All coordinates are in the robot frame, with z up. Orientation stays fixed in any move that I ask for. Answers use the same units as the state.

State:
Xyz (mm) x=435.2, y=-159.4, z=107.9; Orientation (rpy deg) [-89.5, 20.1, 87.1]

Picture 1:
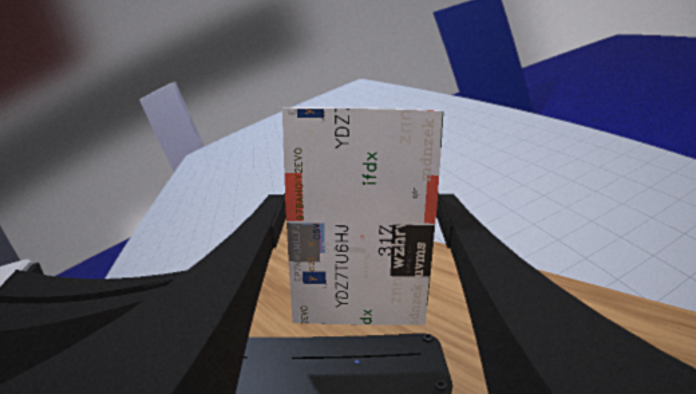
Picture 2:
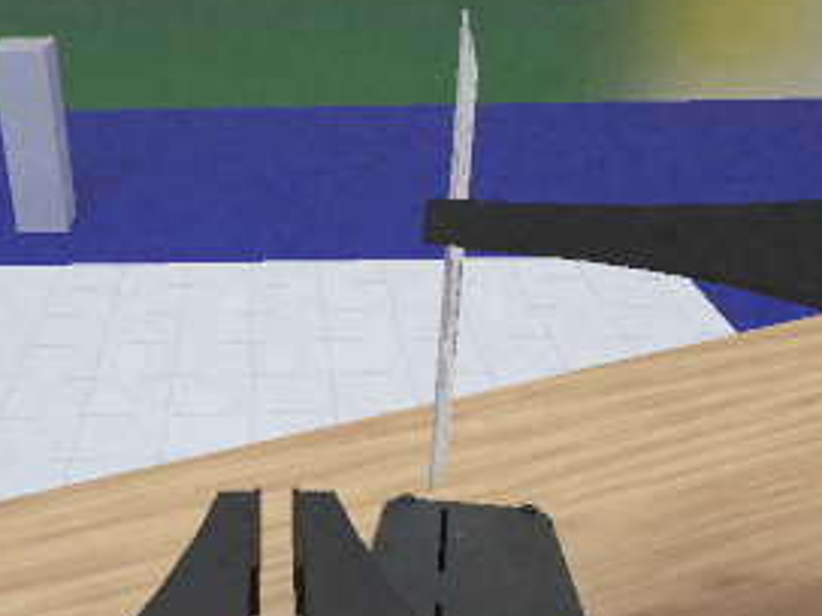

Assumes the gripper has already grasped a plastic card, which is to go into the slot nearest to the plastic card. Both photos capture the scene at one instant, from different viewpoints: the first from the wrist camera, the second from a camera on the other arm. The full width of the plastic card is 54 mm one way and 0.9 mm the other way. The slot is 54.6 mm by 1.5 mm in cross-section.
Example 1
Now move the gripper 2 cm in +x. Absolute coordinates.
x=455.2, y=-159.4, z=107.9
